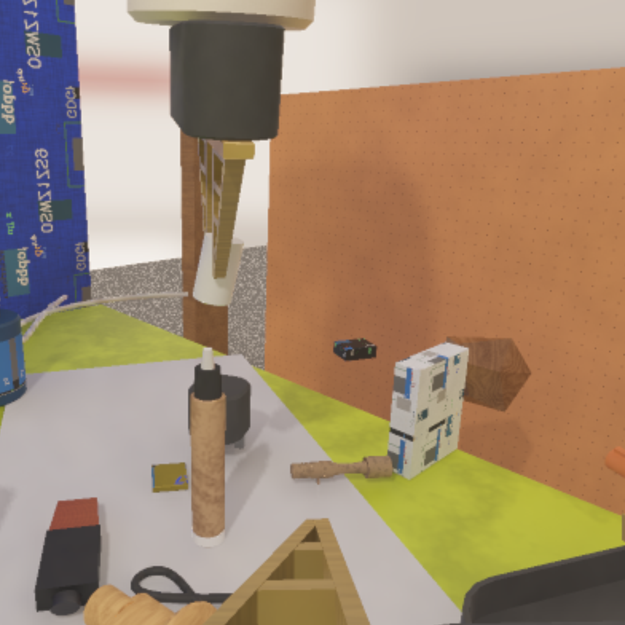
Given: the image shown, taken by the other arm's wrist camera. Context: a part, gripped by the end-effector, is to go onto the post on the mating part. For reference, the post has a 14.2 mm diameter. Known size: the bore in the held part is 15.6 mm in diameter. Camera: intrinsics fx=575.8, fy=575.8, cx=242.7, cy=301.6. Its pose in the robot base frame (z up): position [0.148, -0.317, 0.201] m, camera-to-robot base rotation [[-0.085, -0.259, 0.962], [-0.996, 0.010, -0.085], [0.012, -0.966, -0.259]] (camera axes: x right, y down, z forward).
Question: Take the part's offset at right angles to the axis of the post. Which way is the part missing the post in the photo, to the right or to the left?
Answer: It's missing it to the right.
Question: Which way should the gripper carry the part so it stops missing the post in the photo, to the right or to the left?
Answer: It should carry it to the left.
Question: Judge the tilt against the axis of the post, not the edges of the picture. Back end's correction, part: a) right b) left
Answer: b
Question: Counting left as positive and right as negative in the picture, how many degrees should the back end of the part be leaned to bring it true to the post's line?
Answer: 11°
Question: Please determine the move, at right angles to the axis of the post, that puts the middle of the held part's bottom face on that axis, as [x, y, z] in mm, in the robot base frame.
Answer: [-1.4, 2.0, 0.0]
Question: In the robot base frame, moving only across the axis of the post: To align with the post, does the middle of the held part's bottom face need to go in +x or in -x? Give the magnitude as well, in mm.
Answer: Hard to tell from this view: somewhere between 5 mm -x and 5 mm +x. A closer look or another angle would help.
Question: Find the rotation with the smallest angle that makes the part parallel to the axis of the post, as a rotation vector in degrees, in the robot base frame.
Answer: [-11, 4, 0]
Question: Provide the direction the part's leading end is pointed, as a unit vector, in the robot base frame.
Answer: [0.06, 0.20, -0.98]
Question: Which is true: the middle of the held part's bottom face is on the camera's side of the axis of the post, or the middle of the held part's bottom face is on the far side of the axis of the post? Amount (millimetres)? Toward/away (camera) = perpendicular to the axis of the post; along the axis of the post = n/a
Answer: Hard to tell from this view: probably between 0 mm and 10 mm to the far side. A closer look or another angle would help.
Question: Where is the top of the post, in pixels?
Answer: (207, 348)
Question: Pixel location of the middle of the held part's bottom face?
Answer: (211, 299)
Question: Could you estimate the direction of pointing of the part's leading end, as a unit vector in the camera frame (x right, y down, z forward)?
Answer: [-0.21, 0.93, 0.30]
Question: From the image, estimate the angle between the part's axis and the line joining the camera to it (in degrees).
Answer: 72
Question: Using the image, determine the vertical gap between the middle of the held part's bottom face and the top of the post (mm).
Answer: 25
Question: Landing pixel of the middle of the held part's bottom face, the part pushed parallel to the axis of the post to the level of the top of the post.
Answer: (211, 347)
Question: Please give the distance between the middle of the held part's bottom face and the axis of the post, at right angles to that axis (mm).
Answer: 2
